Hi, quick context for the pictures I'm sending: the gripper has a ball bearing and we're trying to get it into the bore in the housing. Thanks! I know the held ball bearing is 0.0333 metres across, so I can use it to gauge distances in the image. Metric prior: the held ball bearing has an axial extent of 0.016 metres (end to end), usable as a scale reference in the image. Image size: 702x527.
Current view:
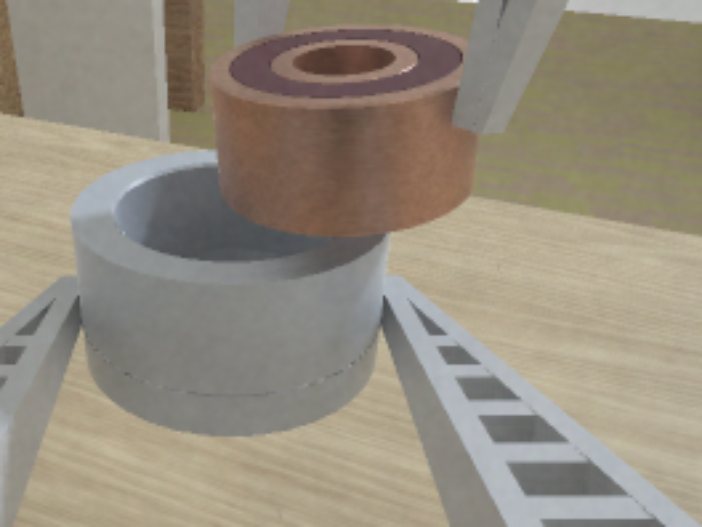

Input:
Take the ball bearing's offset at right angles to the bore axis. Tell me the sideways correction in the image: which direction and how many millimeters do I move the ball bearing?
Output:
Left, 15 mm
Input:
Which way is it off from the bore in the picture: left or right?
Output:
Right
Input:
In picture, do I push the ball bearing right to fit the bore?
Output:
No
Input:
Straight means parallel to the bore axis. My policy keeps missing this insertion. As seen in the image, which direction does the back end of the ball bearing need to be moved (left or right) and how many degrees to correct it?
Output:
Right, 5 degrees
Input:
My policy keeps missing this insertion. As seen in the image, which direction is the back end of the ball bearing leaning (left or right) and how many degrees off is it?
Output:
Left, 5 degrees
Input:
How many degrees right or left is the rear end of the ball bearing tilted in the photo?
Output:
5° left.
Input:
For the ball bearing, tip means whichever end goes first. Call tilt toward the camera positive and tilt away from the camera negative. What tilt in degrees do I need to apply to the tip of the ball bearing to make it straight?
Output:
+2°
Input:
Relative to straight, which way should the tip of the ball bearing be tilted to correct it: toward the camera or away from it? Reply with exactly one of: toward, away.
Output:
toward
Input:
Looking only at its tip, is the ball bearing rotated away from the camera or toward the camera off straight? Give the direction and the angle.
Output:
Away from the camera, 2°
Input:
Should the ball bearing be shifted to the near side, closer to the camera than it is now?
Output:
No
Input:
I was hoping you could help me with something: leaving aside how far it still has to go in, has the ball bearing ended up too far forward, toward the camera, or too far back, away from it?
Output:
forward
